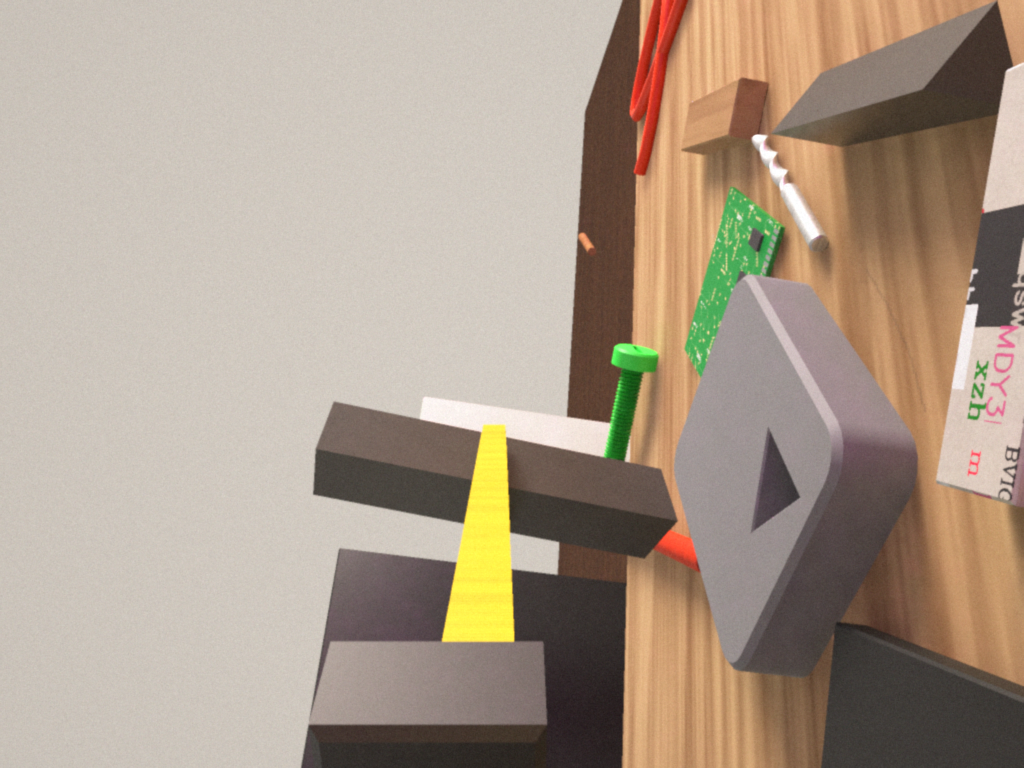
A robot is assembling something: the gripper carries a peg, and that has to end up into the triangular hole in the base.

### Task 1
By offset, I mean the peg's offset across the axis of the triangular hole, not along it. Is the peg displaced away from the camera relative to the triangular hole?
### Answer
No
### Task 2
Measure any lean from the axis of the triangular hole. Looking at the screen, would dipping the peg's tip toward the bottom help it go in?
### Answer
No
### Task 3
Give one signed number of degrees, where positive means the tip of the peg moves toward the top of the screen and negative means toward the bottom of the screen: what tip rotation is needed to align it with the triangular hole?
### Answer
4
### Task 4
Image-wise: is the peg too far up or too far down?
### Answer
Too far down
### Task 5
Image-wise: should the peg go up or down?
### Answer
Up
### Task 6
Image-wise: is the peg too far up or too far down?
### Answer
Too far down
